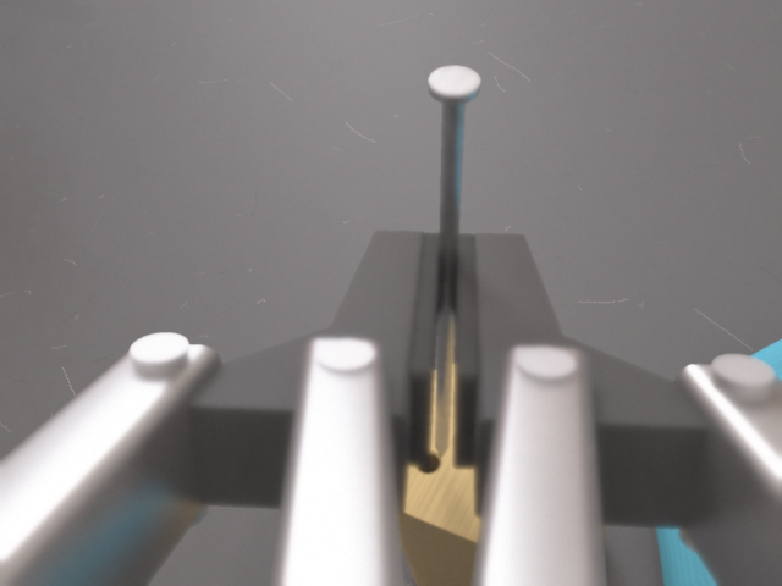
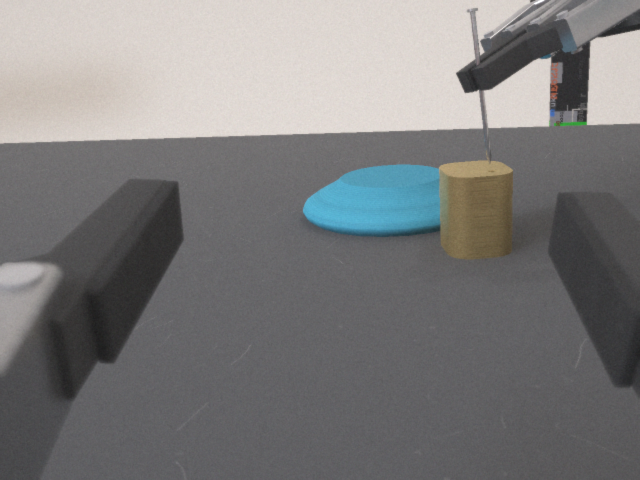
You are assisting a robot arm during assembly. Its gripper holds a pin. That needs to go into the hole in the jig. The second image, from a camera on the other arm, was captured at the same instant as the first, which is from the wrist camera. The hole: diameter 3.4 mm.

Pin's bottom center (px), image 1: [441, 456]
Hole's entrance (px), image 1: [428, 462]
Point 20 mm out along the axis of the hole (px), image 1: [408, 387]
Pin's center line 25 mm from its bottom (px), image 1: [445, 352]
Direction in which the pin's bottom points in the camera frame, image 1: [0.02, 0.67, 0.74]
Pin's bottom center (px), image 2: [489, 164]
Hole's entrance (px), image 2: [492, 171]
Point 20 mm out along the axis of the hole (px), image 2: [492, 124]
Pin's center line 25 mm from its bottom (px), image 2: [483, 106]
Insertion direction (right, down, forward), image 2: [0.07, 0.95, 0.30]
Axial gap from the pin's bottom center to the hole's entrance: 2.5 mm
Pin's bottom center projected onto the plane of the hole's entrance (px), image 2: [489, 170]
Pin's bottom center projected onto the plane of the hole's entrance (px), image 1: [443, 465]
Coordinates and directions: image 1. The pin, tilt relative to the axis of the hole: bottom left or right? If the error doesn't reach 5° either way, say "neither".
Left
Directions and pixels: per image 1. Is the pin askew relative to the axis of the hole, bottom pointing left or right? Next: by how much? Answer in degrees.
8° left
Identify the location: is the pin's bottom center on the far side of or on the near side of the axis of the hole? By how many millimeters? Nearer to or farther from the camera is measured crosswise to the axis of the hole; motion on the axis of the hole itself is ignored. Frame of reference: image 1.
1.1 mm to the near side
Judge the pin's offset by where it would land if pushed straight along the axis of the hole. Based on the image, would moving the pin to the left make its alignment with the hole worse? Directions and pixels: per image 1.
No
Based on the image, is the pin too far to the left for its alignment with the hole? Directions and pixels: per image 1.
No
